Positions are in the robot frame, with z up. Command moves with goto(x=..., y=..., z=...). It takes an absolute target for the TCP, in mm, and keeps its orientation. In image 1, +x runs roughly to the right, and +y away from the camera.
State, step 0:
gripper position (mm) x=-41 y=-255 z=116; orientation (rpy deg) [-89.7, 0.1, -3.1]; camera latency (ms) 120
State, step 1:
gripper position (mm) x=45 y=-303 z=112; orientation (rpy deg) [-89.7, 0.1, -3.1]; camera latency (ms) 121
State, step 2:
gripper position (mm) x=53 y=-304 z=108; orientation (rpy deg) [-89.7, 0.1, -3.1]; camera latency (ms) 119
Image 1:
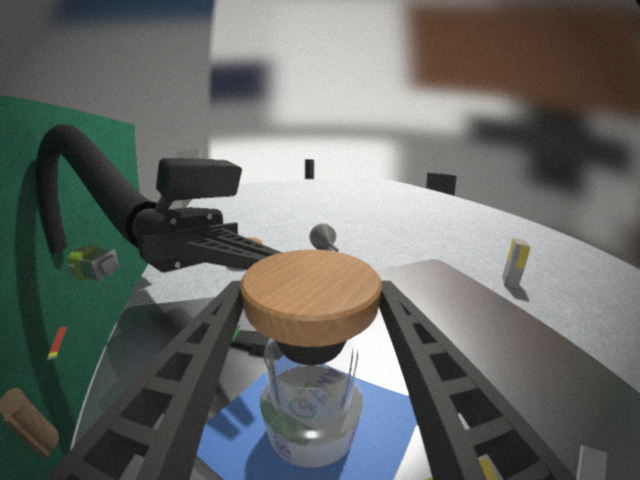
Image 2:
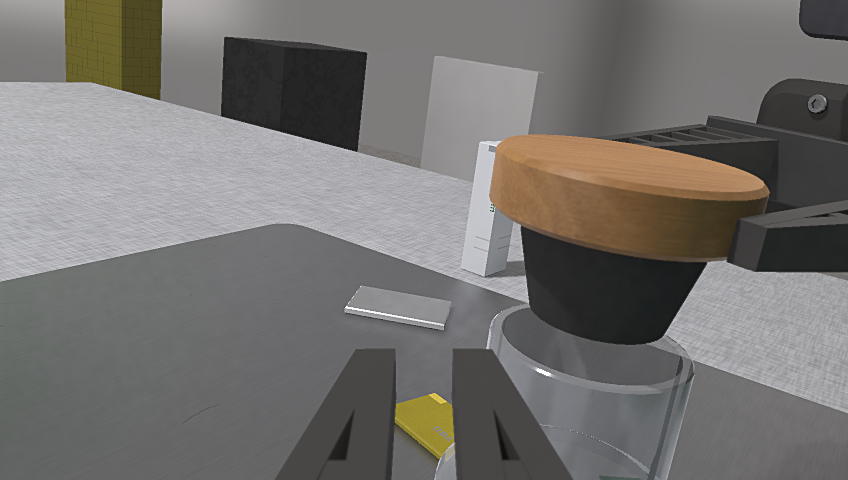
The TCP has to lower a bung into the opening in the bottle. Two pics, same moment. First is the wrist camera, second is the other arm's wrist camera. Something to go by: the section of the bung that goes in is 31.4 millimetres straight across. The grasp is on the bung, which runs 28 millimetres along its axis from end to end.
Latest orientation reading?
[-89.7, 0.1, -3.1]

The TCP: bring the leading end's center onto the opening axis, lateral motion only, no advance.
goto(x=53, y=-304, z=108)

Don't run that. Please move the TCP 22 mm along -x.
goto(x=31, y=-304, z=108)
